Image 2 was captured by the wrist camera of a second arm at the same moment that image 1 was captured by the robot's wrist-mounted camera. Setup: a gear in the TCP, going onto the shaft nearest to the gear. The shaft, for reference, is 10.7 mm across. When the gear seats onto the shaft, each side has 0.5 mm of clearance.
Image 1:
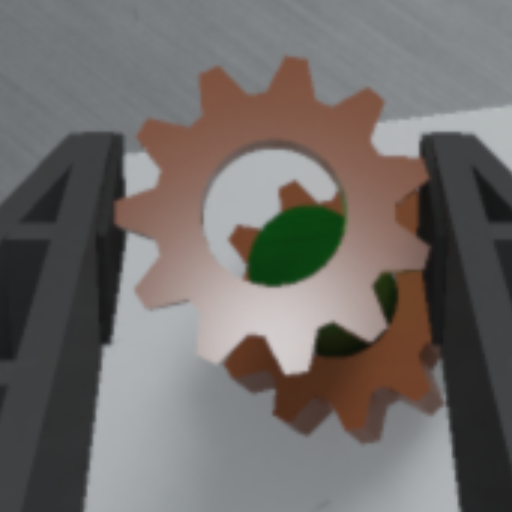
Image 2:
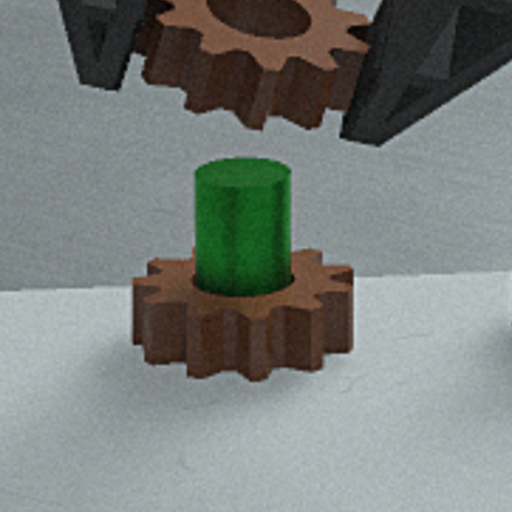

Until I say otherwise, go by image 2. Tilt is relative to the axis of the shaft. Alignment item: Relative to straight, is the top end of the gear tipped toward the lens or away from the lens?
The top end is tipped 13° toward the lens.
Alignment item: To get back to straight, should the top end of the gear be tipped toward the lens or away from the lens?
The top end should be tipped 13° away from the lens.
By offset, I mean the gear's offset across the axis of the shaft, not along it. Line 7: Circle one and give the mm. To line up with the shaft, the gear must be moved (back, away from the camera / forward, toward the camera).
Forward, toward the camera, 1 mm
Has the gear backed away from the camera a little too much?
Yes
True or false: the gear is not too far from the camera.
False
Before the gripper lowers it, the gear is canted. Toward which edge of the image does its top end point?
Right
